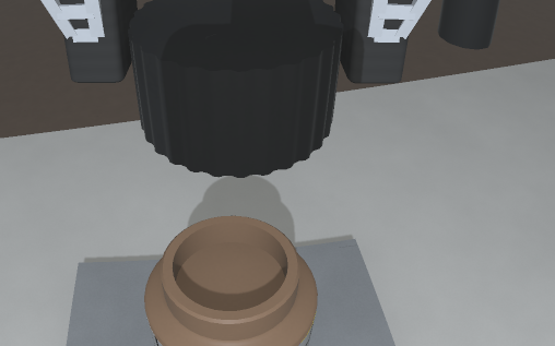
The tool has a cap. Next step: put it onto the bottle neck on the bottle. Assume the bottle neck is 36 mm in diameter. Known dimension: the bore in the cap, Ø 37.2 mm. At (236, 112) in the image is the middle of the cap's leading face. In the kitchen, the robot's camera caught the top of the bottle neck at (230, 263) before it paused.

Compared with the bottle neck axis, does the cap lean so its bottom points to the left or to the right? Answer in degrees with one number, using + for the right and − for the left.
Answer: -1
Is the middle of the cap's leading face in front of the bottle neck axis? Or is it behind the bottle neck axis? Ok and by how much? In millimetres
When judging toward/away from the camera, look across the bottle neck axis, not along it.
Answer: 12 mm behind
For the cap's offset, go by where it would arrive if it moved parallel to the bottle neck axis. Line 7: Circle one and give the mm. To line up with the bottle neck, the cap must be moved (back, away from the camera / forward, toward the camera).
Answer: Forward, toward the camera, 12 mm
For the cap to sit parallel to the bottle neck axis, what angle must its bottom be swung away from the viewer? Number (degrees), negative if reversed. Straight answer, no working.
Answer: -2
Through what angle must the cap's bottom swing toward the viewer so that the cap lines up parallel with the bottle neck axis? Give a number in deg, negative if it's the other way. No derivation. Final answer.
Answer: 2
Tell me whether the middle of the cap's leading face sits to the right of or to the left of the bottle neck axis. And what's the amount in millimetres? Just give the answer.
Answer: 2 mm right
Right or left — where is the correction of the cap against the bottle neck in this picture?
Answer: Left
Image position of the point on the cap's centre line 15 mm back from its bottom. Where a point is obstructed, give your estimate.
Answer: (235, 52)
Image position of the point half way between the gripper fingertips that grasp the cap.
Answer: (236, 60)
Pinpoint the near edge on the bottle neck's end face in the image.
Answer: (230, 319)
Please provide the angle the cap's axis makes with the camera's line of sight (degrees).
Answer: 55
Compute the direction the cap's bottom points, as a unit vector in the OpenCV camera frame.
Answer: [0.04, 0.84, 0.54]
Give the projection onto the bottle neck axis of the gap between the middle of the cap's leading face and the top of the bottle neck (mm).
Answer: 39
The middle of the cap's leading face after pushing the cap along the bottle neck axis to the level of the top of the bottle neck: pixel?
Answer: (238, 229)
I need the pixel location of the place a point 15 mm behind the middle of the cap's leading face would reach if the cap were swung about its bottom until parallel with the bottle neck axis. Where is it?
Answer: (235, 51)
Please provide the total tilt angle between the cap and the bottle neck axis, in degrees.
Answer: 2
